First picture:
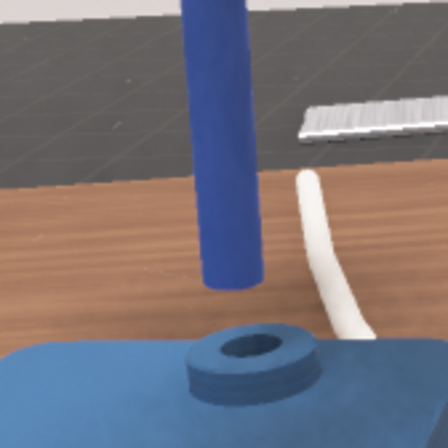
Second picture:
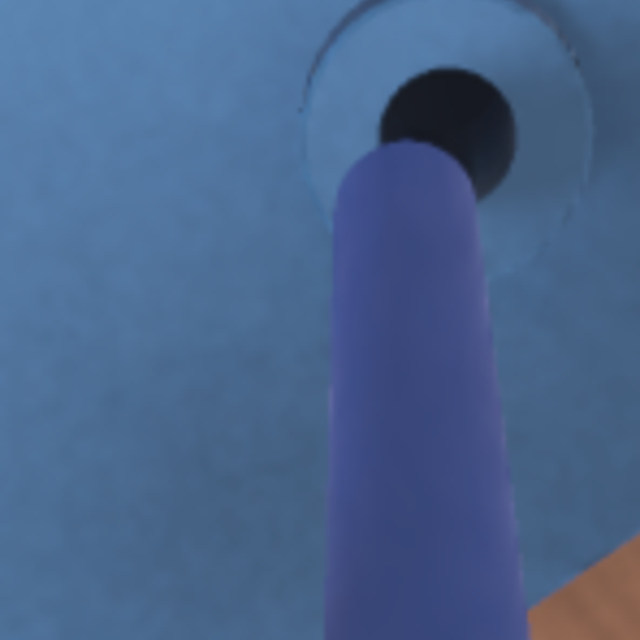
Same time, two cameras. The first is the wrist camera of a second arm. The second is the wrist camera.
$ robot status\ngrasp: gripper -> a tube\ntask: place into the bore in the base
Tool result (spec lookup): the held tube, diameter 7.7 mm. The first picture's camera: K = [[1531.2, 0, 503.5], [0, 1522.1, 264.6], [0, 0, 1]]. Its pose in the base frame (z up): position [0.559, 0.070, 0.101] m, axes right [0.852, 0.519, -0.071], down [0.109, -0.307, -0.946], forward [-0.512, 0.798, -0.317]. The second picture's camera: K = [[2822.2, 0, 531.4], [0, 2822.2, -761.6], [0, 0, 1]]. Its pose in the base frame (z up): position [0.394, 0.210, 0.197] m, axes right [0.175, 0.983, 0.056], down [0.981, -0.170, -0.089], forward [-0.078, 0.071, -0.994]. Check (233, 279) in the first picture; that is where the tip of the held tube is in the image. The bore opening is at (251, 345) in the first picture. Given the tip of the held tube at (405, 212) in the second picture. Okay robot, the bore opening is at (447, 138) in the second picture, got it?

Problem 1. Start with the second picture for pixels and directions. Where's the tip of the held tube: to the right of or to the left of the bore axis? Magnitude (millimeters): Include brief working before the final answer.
Tip at (405, 212), bore at (447, 138)
Gap along the axis ≈ 10.2 mm
Pushed straight in, it lands at (403, 167)
Its miss has a component of 44.0 px to the left
Scale that way ≈ 17.44 px/mm
Offset = 44.0 / 17.44 = 2.5 mm
Final answer: left, 2.5 mm
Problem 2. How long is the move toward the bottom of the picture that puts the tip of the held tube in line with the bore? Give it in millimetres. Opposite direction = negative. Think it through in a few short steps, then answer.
Tip at (405, 212), bore at (447, 138)
Gap along the axis ≈ 10.2 mm
Pushed straight in, it lands at (403, 167)
Its miss has a component of 28.7 px toward the bottom of the picture
Scale that way ≈ 17.86 px/mm
Offset = 28.7 / 17.86 = 1.6 mm
Final answer: -1.6
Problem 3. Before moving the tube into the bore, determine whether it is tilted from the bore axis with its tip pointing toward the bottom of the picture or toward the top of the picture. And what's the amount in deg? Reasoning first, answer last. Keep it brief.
Tip at (405, 212)
30 mm back along its center line: (417, 450)
If it were straight, that would be at (413, 389)
The difference has a component of 62.2 px toward the bottom of the picture
At about 23.95 px/mm, that's 62.2 / 23.95 = 2.6 mm
Its back end leans asin(2.6 / 30) = 5° that way, so its tip points toward the top of the picture
Final answer: up, 5°
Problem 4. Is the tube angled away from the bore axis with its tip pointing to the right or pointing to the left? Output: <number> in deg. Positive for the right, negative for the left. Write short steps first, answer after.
Tip at (405, 212)
30 mm back along its center line: (417, 450)
If it were straight, that would be at (413, 389)
The difference has a component of 4.4 px to the right
At about 23.2 px/mm, that's 4.4 / 23.2 = 0.2 mm
Its back end leans asin(0.2 / 30) = 0° that way
Final answer: 0
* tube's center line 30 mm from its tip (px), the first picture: (216, 45)
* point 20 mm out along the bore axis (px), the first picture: (231, 197)
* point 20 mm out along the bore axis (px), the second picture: (457, 228)
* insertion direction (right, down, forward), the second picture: [-0.06, 0.09, 0.99]
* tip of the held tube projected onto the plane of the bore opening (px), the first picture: (243, 354)
